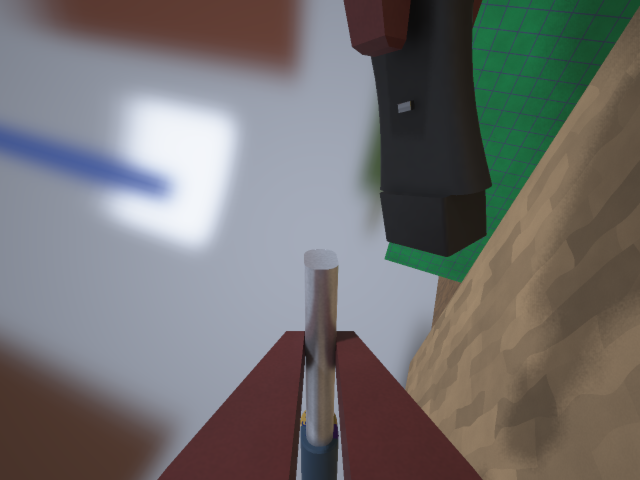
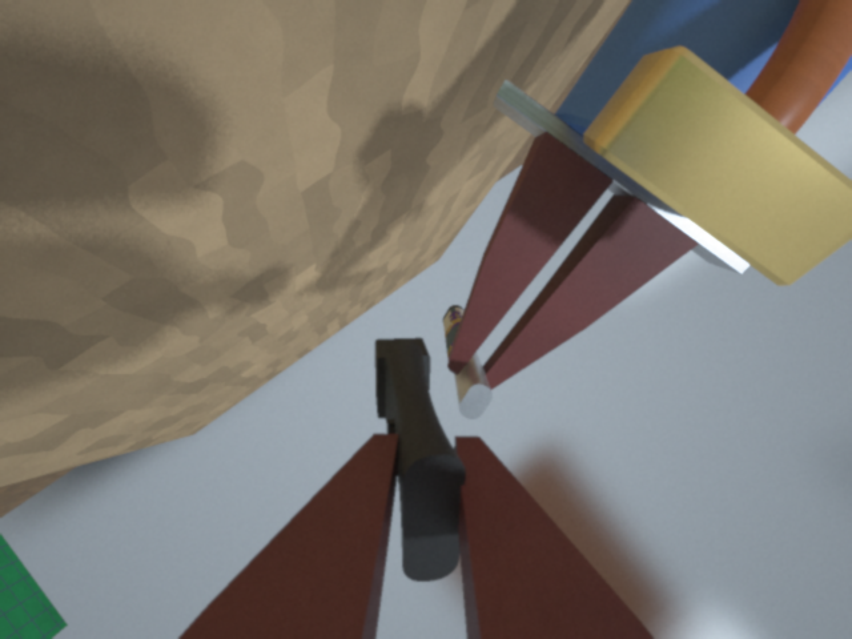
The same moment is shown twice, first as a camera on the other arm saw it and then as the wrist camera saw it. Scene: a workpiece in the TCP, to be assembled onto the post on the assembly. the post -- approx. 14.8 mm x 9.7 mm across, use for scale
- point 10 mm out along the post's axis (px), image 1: [321, 225]
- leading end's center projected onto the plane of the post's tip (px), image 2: [400, 361]
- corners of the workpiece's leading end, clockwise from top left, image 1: [384, 241], [422, 223], [488, 235], [448, 258]
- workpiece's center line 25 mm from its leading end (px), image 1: [425, 150]
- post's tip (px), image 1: [320, 258]
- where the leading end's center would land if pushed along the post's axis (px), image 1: [430, 256]
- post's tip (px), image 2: [475, 402]
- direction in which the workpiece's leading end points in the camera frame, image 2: [-0.16, -0.33, 0.93]
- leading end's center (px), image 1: [433, 238]
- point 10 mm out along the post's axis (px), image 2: [478, 413]
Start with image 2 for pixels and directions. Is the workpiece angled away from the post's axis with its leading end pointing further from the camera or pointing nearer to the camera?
nearer
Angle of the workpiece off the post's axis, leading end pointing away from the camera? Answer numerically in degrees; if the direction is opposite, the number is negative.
-8
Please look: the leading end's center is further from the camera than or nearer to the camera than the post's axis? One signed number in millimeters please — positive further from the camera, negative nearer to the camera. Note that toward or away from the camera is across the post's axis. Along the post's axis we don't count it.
-17.3
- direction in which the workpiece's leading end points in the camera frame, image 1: [0.21, 0.92, 0.33]
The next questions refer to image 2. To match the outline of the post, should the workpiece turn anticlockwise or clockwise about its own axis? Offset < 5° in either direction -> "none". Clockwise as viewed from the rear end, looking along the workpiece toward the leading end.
clockwise
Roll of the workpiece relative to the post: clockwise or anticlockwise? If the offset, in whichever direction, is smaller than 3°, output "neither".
anticlockwise
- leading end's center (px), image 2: [399, 366]
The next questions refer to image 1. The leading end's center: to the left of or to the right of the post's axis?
right
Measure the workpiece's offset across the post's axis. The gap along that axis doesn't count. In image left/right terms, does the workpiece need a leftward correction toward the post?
Yes
